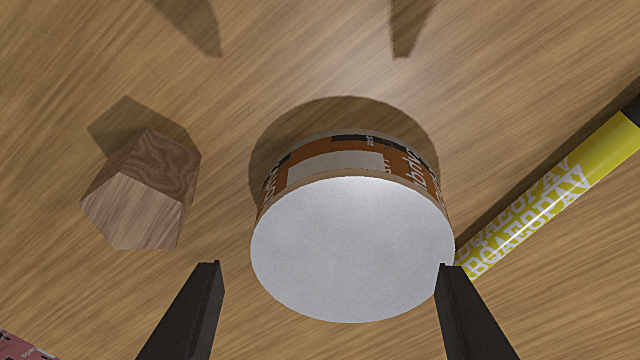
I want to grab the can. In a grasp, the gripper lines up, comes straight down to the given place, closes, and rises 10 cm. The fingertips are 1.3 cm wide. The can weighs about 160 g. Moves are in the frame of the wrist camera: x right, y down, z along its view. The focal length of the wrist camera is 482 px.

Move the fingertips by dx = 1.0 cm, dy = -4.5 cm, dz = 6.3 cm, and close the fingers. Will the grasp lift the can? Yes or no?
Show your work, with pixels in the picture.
Open fingertips: (276, 137) and (423, 138)
Their height above the table: 0.6 cm
Way in: clear.
The fingers overlap it by 2.9 cm from their tips.
They meet a corner or a slope.
That's too steep for friction to hold.
Answer: No

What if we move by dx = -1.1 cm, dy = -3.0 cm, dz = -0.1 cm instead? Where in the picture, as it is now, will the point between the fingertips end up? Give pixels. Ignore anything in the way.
(291, 172)

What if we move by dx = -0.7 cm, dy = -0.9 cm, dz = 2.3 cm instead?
(307, 237)

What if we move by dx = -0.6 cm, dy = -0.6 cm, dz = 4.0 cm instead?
(310, 238)

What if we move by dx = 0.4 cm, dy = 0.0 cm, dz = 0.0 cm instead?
(342, 277)

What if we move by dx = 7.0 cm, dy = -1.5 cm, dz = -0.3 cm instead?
(579, 224)

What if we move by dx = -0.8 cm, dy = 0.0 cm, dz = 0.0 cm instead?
(301, 277)

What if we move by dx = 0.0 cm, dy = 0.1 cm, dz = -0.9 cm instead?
(329, 286)

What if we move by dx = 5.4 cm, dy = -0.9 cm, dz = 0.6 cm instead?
(509, 242)
